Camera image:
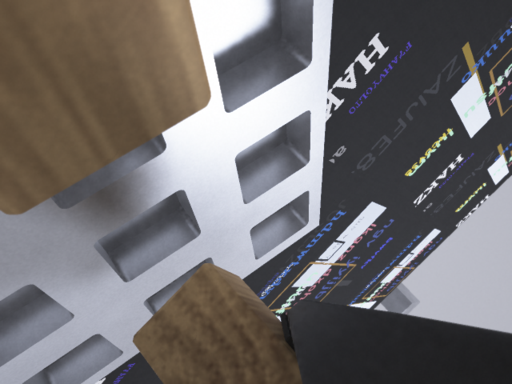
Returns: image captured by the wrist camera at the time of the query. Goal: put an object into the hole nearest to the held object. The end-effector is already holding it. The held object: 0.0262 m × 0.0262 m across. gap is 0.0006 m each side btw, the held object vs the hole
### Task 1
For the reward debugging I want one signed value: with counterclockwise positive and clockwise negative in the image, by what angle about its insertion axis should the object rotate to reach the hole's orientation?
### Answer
-17°
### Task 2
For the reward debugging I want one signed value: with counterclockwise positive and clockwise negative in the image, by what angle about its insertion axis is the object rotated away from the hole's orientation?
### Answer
17°
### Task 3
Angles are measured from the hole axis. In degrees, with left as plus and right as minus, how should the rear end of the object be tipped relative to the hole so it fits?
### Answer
+6°
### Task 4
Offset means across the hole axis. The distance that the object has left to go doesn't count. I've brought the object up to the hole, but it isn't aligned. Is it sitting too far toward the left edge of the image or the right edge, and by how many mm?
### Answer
The left edge, 1.7 mm
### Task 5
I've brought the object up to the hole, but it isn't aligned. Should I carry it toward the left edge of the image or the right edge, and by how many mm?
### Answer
The right edge, 1.7 mm
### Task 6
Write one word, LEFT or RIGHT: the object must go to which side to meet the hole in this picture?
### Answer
RIGHT
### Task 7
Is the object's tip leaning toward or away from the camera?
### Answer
It's leaning toward the camera.
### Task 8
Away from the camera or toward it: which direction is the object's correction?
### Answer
Toward the camera.
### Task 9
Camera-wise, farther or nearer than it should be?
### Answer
Farther
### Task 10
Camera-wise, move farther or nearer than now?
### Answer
Nearer
